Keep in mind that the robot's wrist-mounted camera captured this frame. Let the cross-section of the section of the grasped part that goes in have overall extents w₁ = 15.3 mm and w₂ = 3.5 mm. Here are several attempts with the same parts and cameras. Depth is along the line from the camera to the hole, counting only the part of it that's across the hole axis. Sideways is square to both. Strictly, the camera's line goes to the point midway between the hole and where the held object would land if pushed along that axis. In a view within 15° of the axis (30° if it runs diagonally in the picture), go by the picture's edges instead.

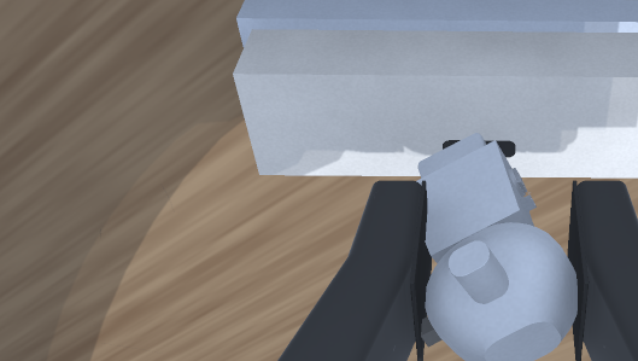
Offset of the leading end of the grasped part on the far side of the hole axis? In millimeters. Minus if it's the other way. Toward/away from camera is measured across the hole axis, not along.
-12
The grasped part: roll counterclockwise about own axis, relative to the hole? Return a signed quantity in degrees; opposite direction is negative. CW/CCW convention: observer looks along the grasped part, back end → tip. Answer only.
22
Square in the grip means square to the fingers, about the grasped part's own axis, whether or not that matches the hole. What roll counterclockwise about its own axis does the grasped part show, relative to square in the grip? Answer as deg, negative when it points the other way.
21

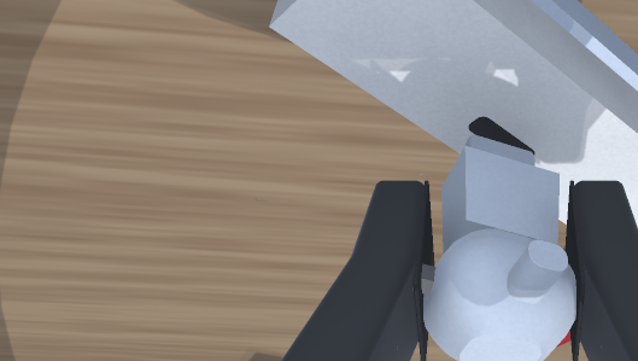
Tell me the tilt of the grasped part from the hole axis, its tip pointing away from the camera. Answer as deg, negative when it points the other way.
1
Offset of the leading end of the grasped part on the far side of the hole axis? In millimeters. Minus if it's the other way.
-1
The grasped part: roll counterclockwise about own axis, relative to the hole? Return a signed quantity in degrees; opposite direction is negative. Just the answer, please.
23
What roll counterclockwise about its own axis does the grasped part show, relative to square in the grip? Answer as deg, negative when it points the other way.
-23

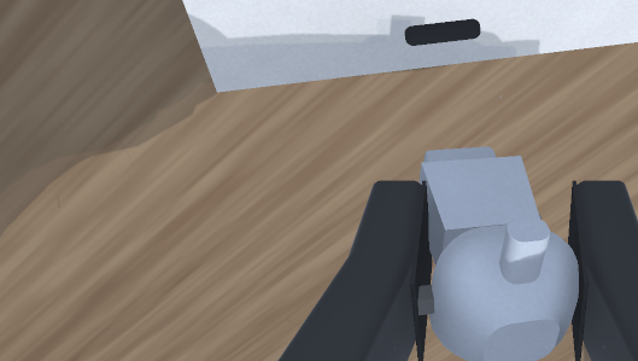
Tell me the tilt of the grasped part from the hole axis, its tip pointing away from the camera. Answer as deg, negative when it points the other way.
2
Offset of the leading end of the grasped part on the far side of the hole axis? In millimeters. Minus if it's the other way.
14
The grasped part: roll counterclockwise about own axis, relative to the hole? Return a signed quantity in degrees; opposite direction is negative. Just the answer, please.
-12
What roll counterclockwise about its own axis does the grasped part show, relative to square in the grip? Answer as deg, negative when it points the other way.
-8

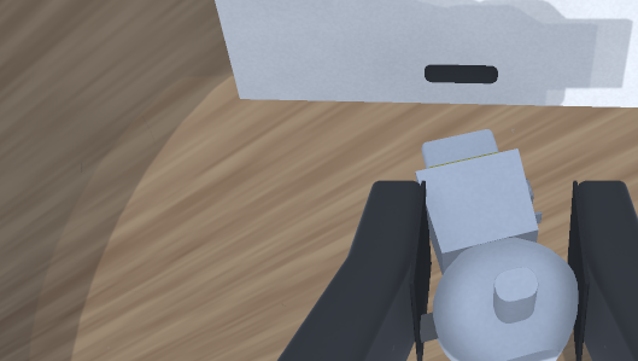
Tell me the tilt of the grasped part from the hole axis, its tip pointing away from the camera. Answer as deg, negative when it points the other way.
-11
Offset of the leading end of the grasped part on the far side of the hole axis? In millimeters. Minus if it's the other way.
-3
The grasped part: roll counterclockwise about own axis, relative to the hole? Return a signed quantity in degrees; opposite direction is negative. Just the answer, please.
2
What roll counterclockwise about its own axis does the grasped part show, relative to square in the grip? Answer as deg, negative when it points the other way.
-2

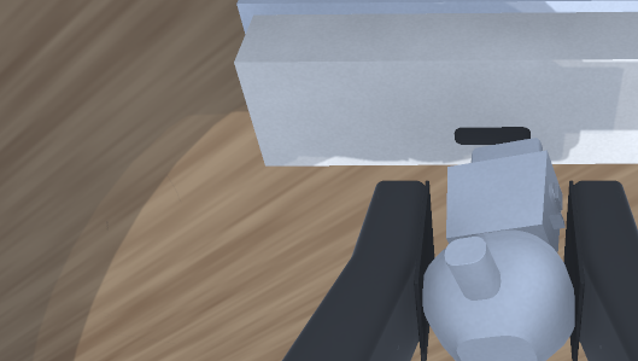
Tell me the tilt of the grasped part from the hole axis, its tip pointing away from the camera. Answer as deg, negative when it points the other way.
0
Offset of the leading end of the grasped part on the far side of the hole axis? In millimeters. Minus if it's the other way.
-5
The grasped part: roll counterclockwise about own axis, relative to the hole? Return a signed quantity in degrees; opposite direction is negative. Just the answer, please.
15
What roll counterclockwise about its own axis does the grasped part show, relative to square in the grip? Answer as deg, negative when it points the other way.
16

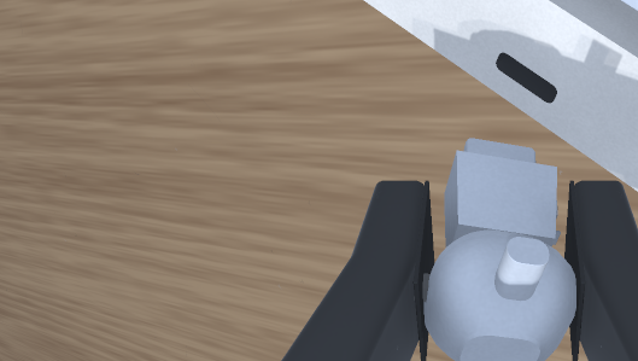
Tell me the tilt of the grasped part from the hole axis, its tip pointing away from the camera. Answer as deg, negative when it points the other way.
12
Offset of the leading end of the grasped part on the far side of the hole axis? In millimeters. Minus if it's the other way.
-3
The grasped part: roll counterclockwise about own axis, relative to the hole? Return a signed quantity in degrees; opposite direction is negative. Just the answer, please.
5
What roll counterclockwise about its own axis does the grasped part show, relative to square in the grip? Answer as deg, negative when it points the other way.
-13

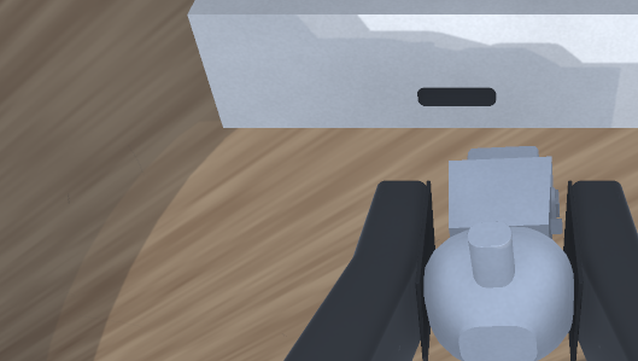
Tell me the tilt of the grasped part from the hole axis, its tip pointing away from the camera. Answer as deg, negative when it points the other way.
4
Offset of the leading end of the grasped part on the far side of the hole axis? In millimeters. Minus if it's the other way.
6
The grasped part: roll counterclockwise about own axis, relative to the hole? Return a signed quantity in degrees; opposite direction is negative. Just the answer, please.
5
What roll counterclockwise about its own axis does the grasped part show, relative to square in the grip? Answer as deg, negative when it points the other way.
4
